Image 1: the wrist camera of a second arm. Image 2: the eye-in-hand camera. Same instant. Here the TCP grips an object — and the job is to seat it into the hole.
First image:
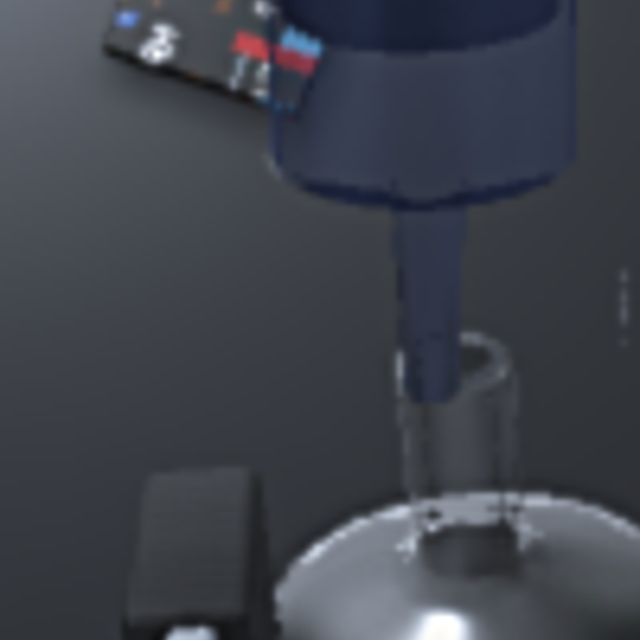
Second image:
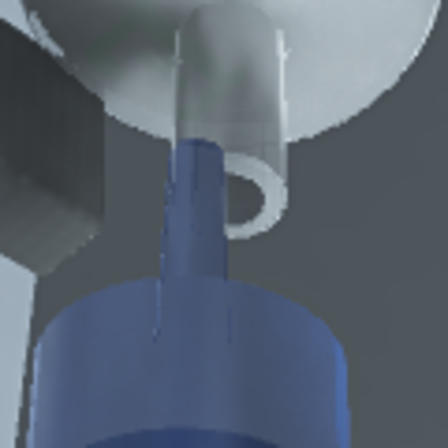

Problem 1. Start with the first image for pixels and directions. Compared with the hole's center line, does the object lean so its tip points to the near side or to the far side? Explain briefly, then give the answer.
Tip at (432, 391)
30 mm back along its center line: (421, 26)
If it were straight, that would be at (398, 34)
The difference has a component of 6.6 px to the far side
At about 5.11 px/mm, that's 6.6 / 5.11 = 1.3 mm
Its tail end leans asin(1.3 / 30) = 2° that way, so its tip points to the near side
So: near side
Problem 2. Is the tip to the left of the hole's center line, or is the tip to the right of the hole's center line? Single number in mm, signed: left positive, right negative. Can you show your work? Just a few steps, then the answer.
Tip at (432, 391), hole at (453, 359)
Gap along the axis ≈ 0.3 mm
Pushed straight in, it lands at (433, 394)
Its miss has a component of 23.6 px left
Scale that way ≈ 12.64 px/mm
Offset = 23.6 / 12.64 = 1.9 mm
So: 1.9
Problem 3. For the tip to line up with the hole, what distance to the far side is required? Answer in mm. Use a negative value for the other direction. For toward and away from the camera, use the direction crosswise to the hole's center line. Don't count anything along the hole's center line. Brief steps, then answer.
The first image: tip at (432, 391), hole at (453, 359)
The second image: tip at (196, 157), hole at (228, 200)
Let g be the gap along the axis, d the offset away from the first image's camera, and s the offset to the right in the first image
s ≈ -1.9 mm
In the first image it looks -2.3 mm out along the axis: 0.86 g + 0.51 d = -2.3
In the second image it looks -2.5 mm across the axis (right is positive): 0.73 d - 0.68 s = -2.5
Solving: g = 0.4 mm, d = -5.2 mm
So: 5.2
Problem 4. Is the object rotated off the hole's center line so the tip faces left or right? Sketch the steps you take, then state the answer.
Tip at (432, 391)
30 mm back along its center line: (421, 26)
If it were straight, that would be at (398, 34)
The difference has a component of 23.7 px right
At about 13.87 px/mm, that's 23.7 / 13.87 = 1.7 mm
Its tail end leans asin(1.7 / 30) = 3° that way, so its tip points left
So: left
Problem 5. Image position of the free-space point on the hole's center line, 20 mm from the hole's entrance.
(433, 132)
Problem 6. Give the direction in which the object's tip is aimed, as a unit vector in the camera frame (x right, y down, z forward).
[0.05, 0.91, 0.40]
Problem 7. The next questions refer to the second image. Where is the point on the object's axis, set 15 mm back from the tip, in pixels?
(193, 313)
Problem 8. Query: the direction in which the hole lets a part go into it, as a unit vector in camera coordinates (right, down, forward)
[-0.02, -0.86, 0.51]
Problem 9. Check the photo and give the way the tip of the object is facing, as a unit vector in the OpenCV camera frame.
[-0.01, -0.89, 0.45]
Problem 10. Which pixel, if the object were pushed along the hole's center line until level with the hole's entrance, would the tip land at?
(197, 154)
